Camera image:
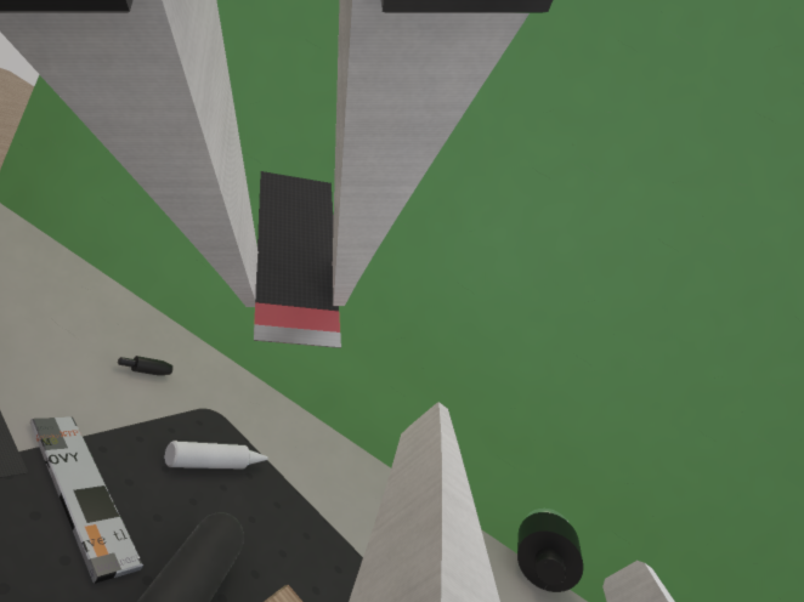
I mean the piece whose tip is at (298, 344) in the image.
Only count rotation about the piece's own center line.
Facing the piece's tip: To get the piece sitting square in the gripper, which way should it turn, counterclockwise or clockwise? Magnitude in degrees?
counterclockwise, 15°

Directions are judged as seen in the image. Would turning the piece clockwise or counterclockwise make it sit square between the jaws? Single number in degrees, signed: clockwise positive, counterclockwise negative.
-15
